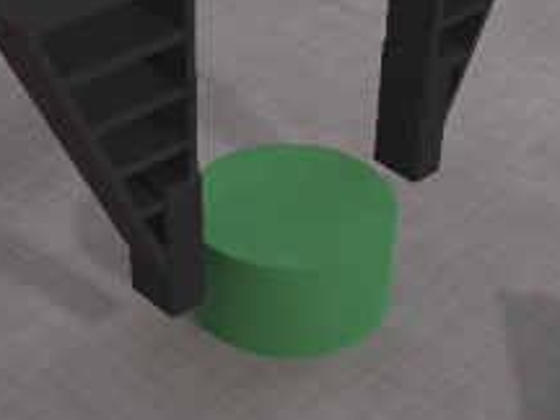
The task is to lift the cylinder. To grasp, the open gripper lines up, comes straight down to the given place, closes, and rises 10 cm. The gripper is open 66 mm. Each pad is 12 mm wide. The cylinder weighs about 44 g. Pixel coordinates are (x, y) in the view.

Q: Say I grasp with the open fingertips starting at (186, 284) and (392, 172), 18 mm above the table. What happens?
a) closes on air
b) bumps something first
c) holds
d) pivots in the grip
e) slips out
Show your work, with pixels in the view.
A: Way in: clear.
The fingers overlap it by 8 mm from their tips.
Width at the pads: 48 mm
Once gripped, the pads press on it head-on.
Weight: about 44 g
Center of mass: (289, 247), 1 mm horizontally from the middle of where it's gripped
The pads can hold that.
Answer: c
